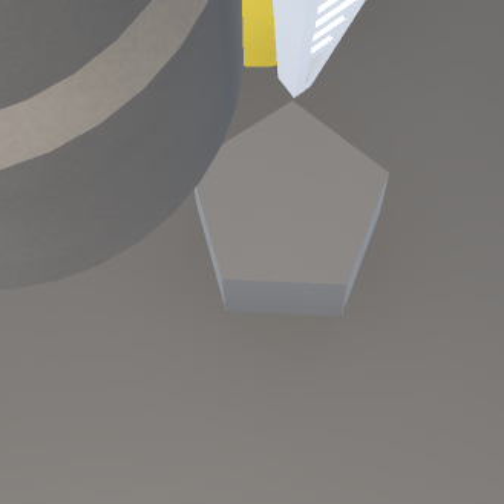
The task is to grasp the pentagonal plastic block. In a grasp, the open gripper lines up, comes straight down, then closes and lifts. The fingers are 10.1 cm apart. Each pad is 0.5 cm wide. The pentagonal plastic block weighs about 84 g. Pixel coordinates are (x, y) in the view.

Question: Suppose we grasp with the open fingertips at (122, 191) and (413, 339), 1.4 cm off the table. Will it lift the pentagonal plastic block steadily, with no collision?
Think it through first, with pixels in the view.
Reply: Way in: clear.
The fingers overlap it by 2.7 cm from their tips.
Width at the pads: 5.1 cm
Once gripped, the pads press on it about 20° from head-on.
Weight: about 84 g
Center of mass: (287, 219), 1.4 cm horizontally from the middle of where it's gripped
The pads can hold that.
Answer: Yes.
